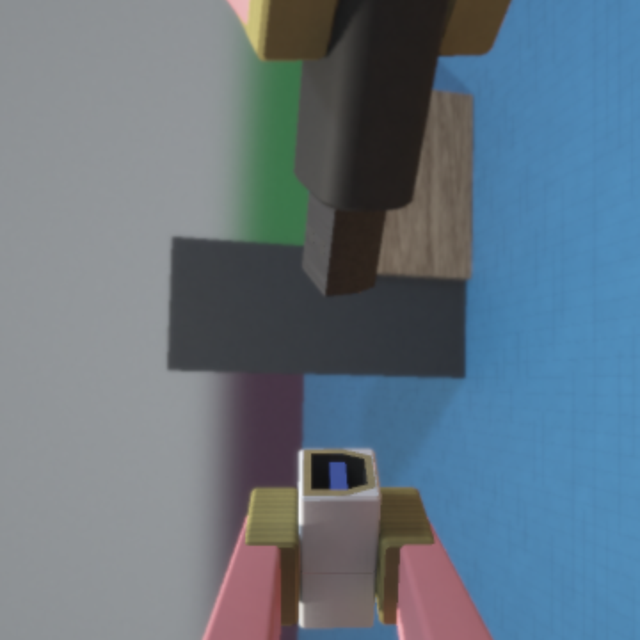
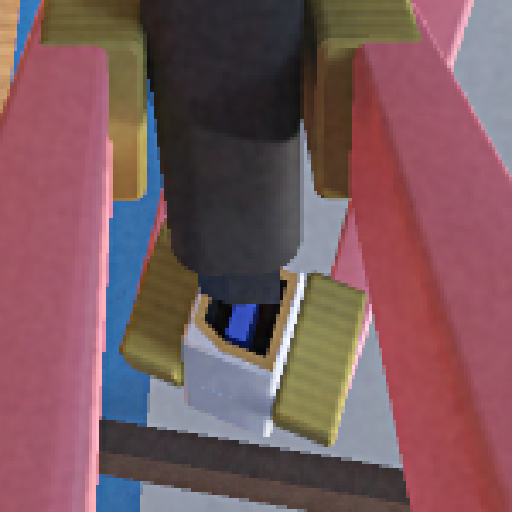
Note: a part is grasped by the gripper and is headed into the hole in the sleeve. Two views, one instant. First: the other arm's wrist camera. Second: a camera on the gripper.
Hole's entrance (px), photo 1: (338, 471)
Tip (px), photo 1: (339, 280)
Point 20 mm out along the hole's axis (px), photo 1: (341, 341)
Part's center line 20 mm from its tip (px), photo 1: (359, 119)
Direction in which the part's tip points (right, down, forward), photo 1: [-0.10, 0.84, 0.54]
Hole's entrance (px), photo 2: (244, 306)
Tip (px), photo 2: (237, 262)
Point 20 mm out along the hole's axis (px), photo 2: (248, 238)
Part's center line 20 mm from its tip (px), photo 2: (230, 144)
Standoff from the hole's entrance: 26 mm
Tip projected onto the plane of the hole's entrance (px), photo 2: (233, 350)
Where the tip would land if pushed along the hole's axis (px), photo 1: (335, 451)

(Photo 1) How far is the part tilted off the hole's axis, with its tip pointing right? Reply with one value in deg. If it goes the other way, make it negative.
-5

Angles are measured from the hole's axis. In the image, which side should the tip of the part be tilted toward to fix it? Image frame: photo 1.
Right

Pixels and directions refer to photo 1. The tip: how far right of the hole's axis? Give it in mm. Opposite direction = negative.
0

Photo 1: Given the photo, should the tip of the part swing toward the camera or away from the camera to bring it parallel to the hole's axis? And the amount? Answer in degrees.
6 degrees toward

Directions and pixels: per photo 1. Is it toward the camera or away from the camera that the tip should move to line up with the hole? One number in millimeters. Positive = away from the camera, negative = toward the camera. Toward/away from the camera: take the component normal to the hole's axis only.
-5

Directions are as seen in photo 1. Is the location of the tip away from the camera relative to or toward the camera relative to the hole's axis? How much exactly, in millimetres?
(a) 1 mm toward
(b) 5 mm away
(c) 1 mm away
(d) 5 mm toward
b

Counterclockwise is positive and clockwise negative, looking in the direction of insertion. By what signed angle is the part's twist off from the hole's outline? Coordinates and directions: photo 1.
+21°
